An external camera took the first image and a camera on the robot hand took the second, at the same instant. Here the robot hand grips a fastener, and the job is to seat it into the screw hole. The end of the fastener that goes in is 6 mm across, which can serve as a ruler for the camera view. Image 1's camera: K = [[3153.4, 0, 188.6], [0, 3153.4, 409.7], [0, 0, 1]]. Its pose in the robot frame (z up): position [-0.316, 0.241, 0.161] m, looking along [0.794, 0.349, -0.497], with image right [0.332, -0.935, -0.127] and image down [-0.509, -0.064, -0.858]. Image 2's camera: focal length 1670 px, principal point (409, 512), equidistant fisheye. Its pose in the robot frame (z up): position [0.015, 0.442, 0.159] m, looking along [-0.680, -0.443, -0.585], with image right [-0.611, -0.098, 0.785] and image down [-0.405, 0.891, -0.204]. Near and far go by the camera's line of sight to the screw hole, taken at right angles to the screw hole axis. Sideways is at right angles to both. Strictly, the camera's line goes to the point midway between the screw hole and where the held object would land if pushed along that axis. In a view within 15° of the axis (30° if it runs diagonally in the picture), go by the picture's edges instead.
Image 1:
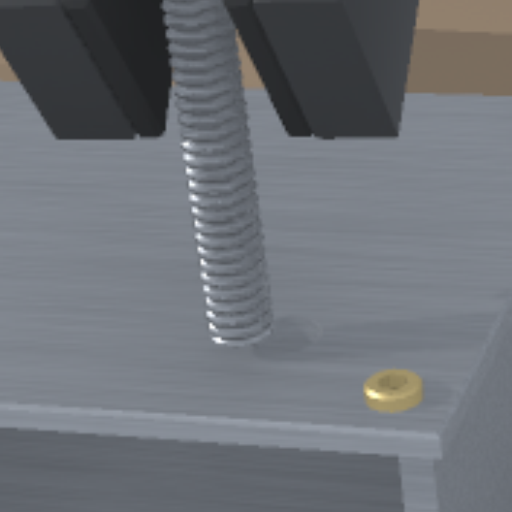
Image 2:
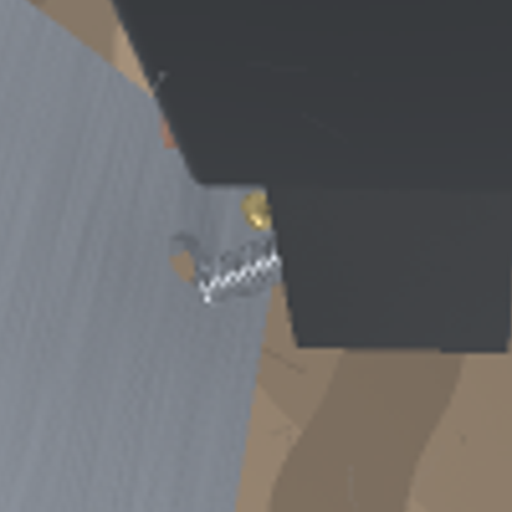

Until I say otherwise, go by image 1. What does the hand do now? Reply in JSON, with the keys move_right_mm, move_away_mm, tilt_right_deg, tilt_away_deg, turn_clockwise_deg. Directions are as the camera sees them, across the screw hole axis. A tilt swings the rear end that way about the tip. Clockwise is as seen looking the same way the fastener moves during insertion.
{"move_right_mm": 3.7, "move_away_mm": 1.8, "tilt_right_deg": 0, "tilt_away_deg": 0, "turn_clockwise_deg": 0}
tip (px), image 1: (242, 331)
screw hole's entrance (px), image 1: (285, 334)
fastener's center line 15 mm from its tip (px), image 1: (220, 176)
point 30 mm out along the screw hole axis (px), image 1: (244, 18)
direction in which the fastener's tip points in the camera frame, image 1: [0.13, 0.86, 0.50]
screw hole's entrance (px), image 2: (187, 257)
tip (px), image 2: (212, 284)
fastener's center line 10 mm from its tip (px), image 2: (274, 259)
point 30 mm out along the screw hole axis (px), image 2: (381, 176)
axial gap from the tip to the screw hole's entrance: 2 mm
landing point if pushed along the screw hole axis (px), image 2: (201, 288)
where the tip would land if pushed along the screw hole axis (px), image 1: (244, 350)
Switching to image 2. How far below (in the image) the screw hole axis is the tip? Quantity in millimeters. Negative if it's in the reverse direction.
+4
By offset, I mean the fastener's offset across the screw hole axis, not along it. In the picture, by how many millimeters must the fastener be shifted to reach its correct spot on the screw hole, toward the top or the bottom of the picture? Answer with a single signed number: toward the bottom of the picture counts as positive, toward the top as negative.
-4 mm
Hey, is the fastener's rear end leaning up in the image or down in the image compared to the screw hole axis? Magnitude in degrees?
0°
